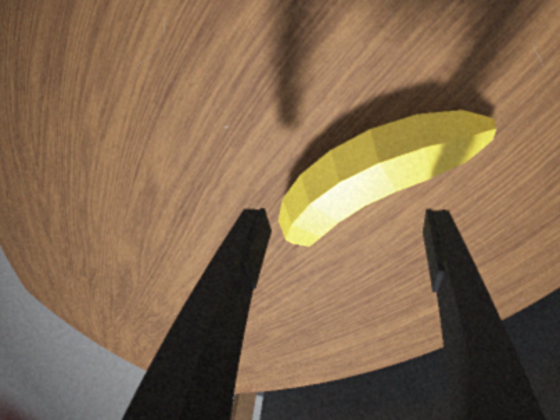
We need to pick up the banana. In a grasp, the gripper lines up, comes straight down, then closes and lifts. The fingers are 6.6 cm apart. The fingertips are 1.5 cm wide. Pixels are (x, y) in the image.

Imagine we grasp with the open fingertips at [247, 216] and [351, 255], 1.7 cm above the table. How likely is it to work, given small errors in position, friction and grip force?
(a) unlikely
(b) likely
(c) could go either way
c
